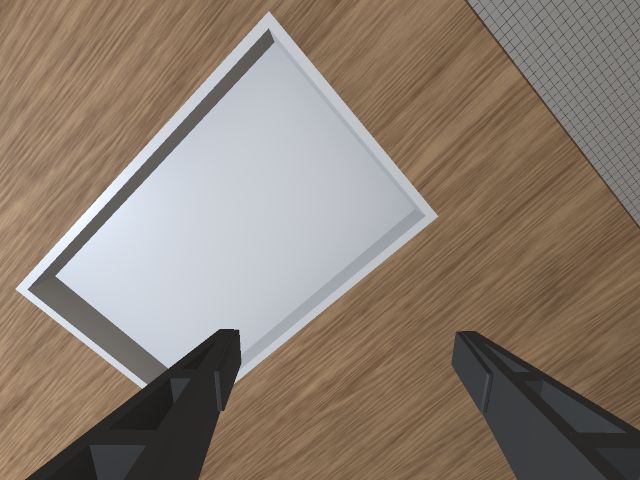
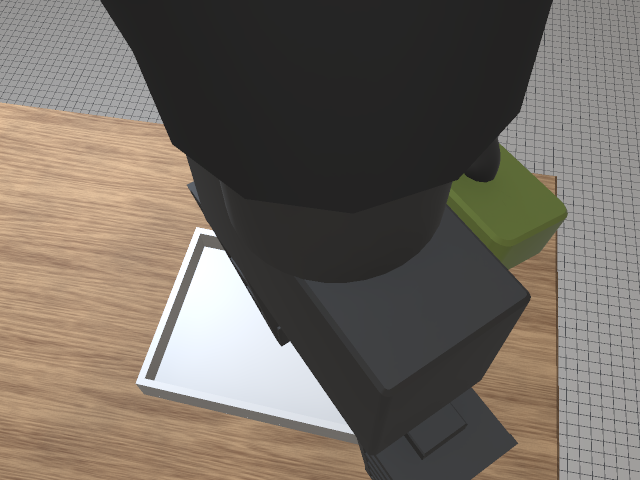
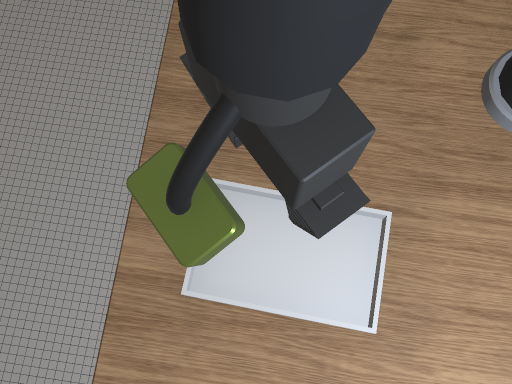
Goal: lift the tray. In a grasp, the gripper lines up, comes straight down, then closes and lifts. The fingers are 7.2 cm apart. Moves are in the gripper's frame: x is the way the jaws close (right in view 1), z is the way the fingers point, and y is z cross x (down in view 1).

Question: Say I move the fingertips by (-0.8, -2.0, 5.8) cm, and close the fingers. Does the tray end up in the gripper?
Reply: No.

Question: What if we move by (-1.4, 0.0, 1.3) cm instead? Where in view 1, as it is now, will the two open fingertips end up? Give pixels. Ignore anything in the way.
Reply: (211, 326) and (402, 327)

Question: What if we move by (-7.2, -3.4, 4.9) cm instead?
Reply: (103, 215) and (262, 217)
